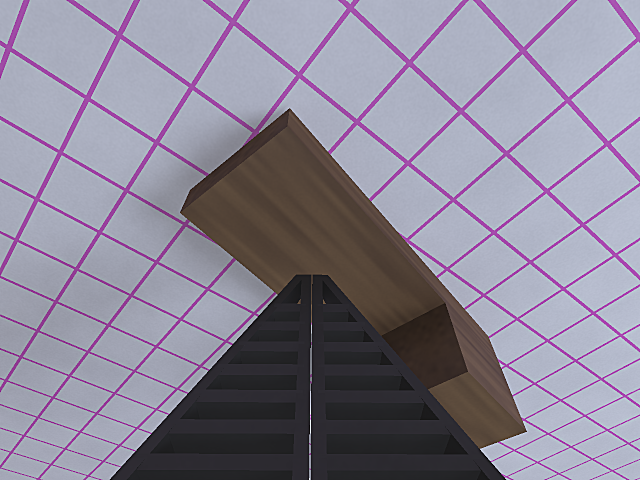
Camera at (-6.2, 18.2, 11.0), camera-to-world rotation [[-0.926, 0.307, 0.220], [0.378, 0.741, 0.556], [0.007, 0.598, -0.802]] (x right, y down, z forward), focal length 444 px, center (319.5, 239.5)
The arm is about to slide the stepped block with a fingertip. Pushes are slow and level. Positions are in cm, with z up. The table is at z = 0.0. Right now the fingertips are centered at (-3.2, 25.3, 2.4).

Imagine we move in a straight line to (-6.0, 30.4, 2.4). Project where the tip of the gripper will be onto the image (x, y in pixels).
(461, 369)

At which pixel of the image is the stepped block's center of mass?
(390, 329)

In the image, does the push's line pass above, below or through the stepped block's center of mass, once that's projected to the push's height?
Above it

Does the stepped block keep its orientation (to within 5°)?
No
